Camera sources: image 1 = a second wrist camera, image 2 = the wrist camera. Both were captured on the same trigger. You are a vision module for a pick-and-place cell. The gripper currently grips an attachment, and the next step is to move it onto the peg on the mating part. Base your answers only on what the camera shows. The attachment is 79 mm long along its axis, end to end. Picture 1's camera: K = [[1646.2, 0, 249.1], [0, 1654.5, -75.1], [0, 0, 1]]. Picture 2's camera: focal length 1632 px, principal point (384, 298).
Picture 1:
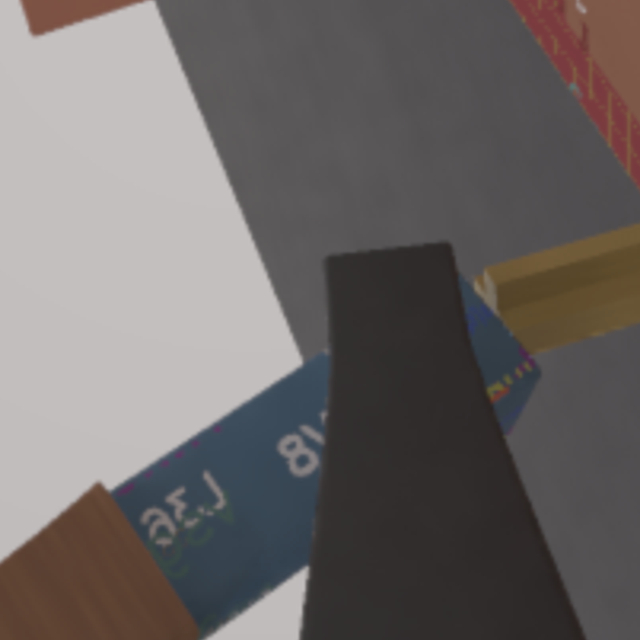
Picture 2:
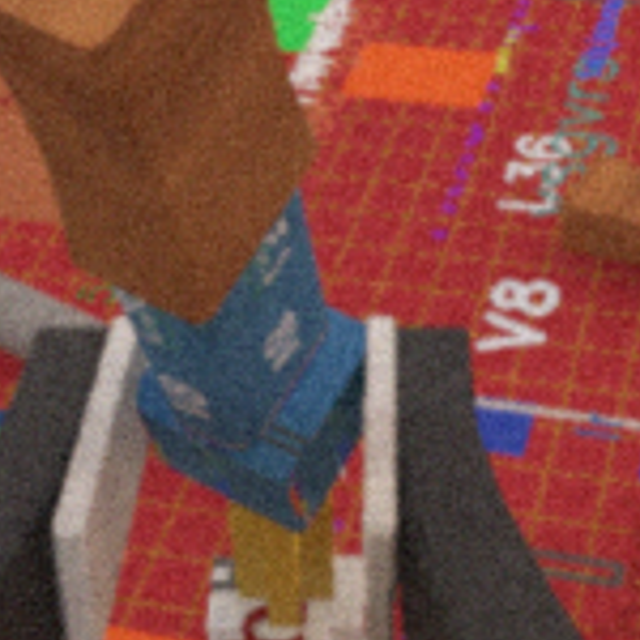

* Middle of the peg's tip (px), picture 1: (492, 316)
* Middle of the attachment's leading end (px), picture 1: (476, 344)
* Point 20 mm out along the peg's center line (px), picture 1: (329, 364)
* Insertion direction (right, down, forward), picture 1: [0.96, -0.23, 0.18]
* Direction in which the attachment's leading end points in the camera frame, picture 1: [0.80, -0.40, 0.45]
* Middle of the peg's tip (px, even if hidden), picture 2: (275, 423)
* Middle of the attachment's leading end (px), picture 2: (272, 427)
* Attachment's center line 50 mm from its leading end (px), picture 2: (184, 167)
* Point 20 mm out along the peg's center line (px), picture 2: (266, 281)
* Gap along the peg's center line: 4 mm
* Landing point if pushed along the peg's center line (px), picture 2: (274, 451)
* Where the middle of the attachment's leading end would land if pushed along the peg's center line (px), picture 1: (506, 335)

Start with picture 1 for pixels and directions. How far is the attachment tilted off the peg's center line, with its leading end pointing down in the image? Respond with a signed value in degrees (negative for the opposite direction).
-16

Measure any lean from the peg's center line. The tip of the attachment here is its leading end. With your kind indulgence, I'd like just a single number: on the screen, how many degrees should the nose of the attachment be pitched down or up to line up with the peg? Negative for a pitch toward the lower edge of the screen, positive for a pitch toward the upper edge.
-16°

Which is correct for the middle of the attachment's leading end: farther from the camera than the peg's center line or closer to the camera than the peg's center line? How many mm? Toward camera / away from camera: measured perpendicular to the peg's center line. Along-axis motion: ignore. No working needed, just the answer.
Closer, 3 mm

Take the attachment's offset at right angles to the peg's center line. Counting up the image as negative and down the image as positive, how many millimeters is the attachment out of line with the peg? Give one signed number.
+2 mm

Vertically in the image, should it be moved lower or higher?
Higher

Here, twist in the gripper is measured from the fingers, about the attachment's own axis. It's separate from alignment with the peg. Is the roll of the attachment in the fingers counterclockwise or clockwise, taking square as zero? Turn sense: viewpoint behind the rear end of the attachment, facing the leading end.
Clockwise

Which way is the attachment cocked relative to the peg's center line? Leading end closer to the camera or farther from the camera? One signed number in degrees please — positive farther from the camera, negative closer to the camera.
+13

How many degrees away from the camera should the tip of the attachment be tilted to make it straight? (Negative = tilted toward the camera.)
-13°

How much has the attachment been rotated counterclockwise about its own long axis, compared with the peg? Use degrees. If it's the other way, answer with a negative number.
-30

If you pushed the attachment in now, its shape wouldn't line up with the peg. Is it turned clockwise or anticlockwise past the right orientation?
It's turned clockwise past it.
